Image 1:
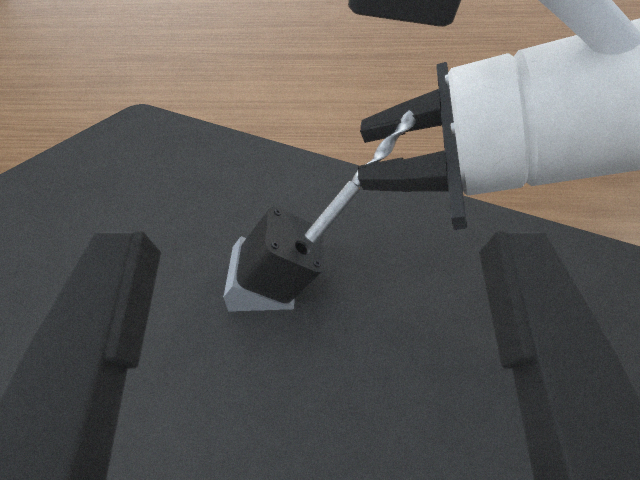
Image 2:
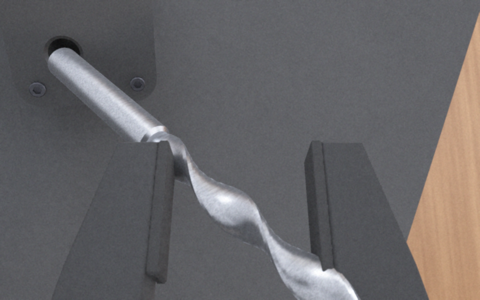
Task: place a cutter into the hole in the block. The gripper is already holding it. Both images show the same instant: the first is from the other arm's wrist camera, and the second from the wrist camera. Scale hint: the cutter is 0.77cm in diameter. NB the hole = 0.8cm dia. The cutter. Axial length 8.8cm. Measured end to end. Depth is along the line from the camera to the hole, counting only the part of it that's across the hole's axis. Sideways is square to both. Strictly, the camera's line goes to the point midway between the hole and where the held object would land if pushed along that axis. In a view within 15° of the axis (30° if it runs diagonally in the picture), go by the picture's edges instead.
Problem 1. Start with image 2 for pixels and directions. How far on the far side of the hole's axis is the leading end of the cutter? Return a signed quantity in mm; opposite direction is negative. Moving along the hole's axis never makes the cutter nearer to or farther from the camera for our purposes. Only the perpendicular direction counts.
-0.1
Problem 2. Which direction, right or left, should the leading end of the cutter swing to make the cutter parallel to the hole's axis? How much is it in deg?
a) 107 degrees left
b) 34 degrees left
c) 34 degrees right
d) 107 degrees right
c
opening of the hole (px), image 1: (302, 247)
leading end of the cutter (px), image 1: (308, 240)
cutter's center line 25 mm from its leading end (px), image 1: (338, 205)
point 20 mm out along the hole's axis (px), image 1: (323, 225)
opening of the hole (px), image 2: (63, 54)
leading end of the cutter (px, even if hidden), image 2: (61, 61)
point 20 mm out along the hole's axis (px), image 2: (54, 78)
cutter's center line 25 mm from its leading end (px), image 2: (117, 109)
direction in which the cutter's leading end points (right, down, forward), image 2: [-0.70, -0.53, 0.47]
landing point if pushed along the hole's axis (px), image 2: (64, 54)
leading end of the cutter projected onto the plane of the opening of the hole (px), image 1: (302, 247)
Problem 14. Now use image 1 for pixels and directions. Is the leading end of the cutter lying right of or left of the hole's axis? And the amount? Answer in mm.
0.1 mm left
